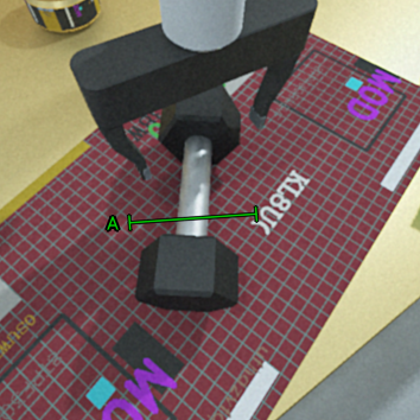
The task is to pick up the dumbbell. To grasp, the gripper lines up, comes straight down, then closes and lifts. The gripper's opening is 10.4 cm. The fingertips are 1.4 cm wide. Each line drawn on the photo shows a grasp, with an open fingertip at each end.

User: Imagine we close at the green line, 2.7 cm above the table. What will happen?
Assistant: It swings in the fingers, since they grip too far from its center of mass.
